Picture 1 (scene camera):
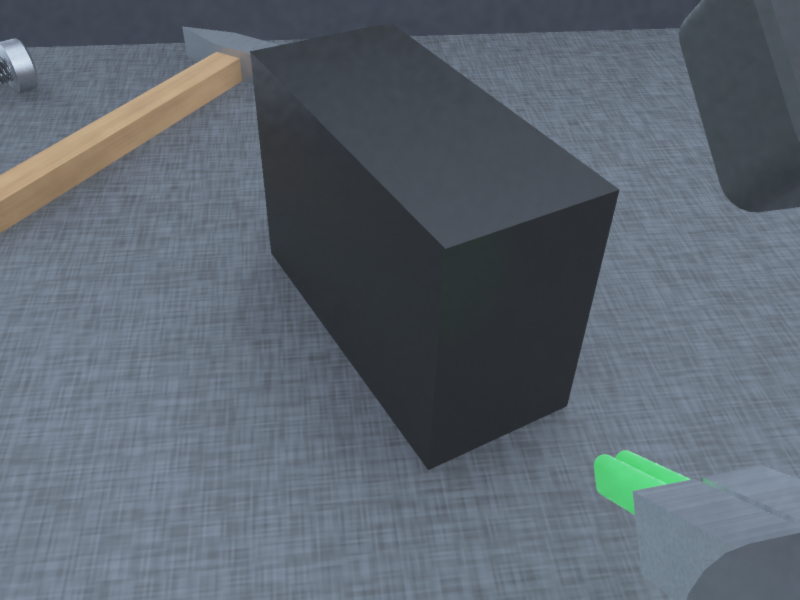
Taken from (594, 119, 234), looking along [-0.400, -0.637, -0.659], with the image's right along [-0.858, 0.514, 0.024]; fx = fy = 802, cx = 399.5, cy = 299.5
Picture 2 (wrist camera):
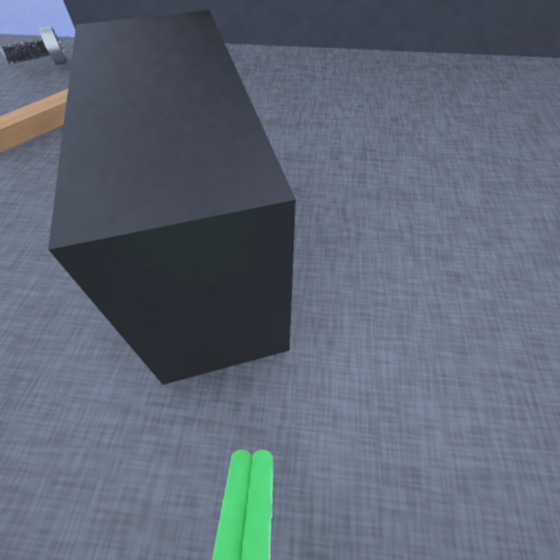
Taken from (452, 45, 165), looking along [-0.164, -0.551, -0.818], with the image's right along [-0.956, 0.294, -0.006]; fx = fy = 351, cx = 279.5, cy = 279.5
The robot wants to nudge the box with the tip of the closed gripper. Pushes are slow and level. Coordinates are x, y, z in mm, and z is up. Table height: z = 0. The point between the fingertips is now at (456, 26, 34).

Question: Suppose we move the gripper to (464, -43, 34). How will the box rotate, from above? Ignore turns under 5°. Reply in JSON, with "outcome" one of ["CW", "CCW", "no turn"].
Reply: {"outcome": "no turn"}

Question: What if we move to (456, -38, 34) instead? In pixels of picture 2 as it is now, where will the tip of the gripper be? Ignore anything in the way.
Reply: (216, 306)

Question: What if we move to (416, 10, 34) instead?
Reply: (345, 381)

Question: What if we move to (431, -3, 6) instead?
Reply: (294, 386)

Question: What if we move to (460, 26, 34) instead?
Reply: (241, 465)

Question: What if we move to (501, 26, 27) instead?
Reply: (123, 509)

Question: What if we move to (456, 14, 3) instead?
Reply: (250, 443)
